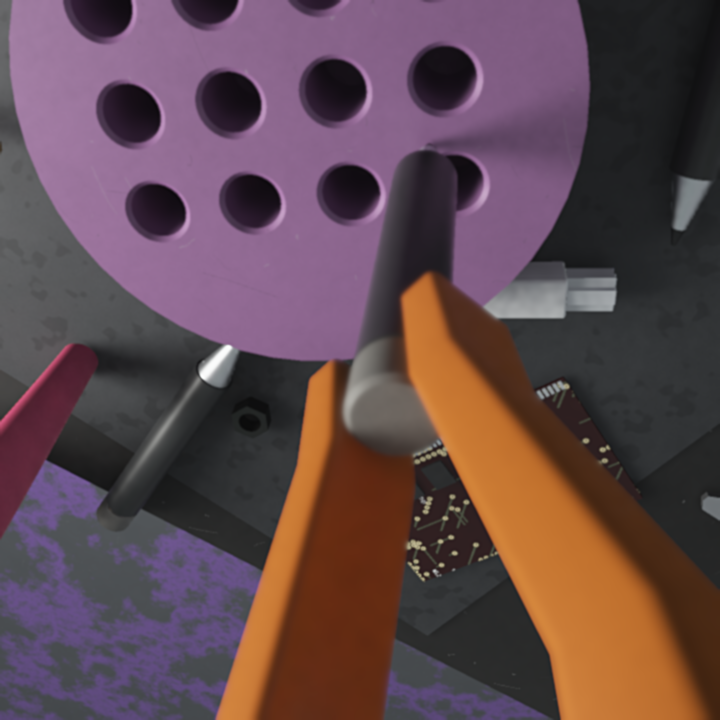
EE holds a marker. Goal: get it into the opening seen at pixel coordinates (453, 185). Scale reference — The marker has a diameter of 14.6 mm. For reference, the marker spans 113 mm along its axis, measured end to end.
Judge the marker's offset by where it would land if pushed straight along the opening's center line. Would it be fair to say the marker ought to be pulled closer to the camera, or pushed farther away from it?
pushed
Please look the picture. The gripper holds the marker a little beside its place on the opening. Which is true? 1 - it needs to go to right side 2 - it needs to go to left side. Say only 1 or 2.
1
